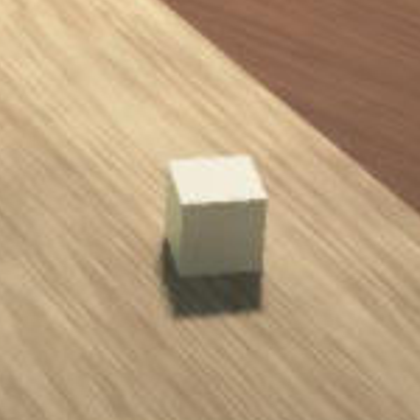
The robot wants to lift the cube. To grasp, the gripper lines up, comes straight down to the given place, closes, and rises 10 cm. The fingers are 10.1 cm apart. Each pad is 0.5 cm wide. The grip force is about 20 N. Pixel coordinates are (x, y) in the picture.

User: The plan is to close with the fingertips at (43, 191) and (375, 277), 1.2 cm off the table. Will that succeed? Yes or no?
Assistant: No
